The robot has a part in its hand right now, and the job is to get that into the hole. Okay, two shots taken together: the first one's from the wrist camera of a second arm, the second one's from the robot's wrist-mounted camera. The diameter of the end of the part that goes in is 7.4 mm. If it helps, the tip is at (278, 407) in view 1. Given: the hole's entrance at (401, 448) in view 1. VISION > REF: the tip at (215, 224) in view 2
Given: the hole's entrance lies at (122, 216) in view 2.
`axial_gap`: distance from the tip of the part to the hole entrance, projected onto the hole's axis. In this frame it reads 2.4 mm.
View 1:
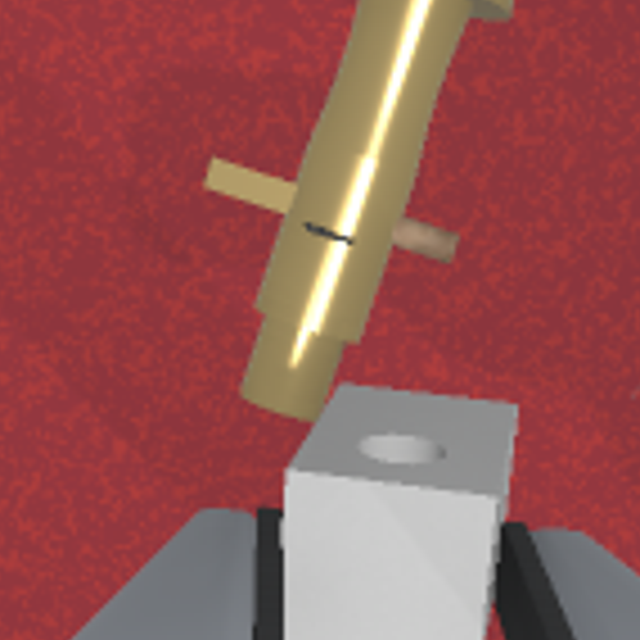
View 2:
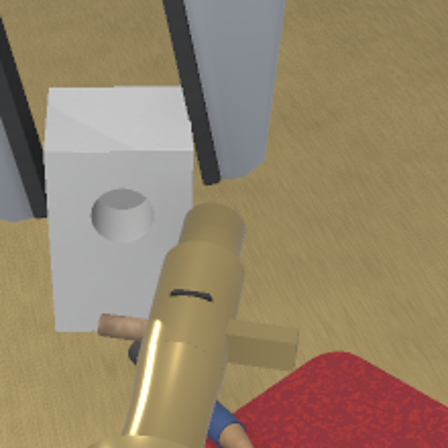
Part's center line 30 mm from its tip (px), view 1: (392, 70)
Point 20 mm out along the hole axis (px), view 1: (422, 218)
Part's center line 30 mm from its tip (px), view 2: (166, 426)
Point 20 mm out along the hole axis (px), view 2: (123, 315)
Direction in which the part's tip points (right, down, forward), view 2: [0.19, -0.79, 0.59]
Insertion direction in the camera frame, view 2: [-0.03, -0.65, 0.76]
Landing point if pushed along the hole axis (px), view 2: (213, 213)
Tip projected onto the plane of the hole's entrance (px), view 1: (277, 434)
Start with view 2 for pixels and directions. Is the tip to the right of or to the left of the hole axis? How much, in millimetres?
Right, 11.0 mm
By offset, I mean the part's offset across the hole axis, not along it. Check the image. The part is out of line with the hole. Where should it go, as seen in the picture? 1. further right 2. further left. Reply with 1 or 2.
2
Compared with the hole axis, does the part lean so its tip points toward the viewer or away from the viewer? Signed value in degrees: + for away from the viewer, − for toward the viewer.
-12
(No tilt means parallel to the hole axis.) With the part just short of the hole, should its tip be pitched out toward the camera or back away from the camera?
Back away from the camera
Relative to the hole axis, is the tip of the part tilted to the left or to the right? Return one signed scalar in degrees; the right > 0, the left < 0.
13
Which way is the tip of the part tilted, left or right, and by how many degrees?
Right, 13 degrees
